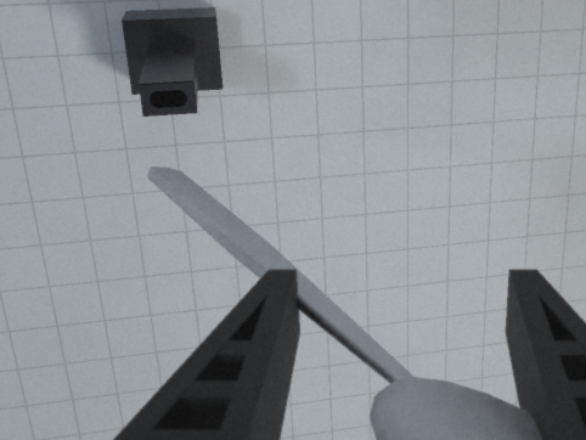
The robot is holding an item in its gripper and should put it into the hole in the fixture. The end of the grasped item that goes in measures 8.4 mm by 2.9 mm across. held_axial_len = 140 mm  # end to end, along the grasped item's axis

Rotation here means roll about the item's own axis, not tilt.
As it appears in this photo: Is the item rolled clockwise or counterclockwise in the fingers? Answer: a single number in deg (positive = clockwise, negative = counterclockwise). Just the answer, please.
+16
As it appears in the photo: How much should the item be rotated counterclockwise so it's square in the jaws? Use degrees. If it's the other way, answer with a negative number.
+16
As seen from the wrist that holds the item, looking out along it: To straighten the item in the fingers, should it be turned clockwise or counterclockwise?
Counterclockwise
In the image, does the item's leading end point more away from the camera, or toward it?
Away
